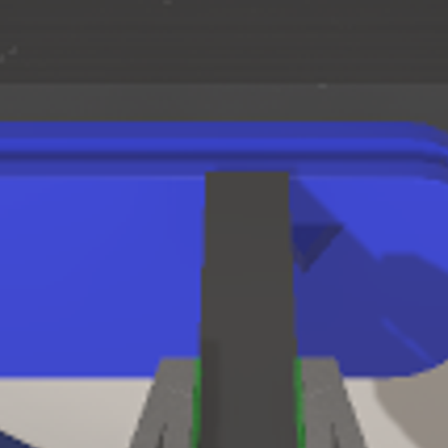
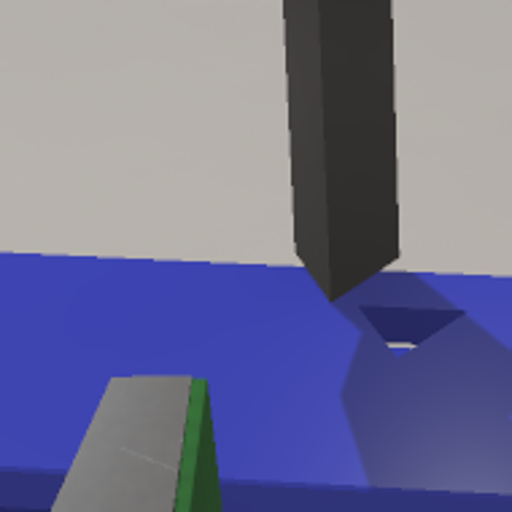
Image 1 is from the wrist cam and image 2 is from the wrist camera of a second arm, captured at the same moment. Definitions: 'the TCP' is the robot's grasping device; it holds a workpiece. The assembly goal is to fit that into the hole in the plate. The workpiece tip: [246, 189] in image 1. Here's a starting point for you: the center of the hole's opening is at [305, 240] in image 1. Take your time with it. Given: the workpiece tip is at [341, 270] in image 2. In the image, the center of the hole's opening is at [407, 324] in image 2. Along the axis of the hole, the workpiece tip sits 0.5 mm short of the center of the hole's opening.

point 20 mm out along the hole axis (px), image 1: [310, 325]
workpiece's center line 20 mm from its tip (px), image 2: [336, 128]
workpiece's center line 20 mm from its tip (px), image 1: [247, 277]
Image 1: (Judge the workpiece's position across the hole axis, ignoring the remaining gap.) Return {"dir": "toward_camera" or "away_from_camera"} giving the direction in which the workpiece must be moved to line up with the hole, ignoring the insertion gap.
{"dir": "away_from_camera"}
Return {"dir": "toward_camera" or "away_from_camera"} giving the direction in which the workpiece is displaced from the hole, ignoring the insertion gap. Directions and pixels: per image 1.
{"dir": "toward_camera"}
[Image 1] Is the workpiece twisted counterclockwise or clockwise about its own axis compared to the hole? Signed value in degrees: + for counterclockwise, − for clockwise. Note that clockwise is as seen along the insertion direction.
0
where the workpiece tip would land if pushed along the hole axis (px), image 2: [342, 273]
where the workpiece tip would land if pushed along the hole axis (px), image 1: [246, 187]
